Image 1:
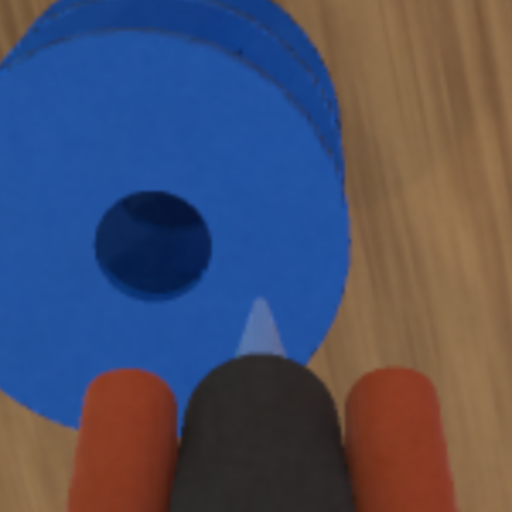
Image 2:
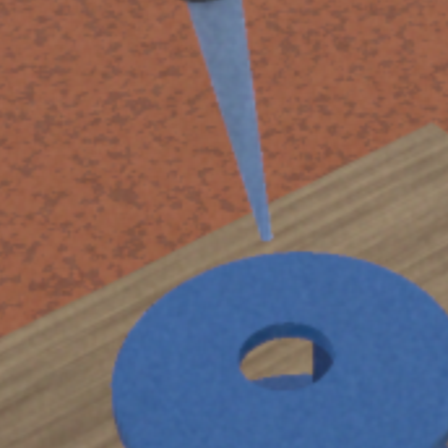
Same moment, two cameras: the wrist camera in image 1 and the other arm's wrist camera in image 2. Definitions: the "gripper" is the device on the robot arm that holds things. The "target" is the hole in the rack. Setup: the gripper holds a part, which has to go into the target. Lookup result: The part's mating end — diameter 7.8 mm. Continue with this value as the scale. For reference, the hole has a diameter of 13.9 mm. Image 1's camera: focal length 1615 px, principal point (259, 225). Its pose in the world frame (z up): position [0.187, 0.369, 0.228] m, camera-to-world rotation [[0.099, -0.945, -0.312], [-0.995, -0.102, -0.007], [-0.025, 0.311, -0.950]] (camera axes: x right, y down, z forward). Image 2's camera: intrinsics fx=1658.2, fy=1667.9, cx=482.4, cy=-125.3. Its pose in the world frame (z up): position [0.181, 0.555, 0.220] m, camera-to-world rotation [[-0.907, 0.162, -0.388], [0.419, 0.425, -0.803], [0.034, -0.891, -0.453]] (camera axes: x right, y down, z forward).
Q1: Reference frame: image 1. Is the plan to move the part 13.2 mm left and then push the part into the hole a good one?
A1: No. Swing the part's rear end 8 degrees to the far side, pivoting on its tip. Then make that move, and push it straight in.
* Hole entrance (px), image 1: (153, 247)
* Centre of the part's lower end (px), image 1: (260, 304)
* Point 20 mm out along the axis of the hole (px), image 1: (136, 308)
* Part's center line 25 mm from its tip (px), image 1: (260, 361)
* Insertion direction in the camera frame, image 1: [0.03, -0.31, 0.95]
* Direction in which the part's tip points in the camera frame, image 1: [0.00, -0.17, 0.99]
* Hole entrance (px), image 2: (286, 355)
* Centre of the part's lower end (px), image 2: (266, 237)
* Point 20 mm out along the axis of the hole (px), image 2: (283, 246)
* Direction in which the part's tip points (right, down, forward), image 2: [0.10, 0.86, 0.50]
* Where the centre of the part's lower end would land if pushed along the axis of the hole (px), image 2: (268, 296)
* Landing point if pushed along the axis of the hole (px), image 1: (262, 271)
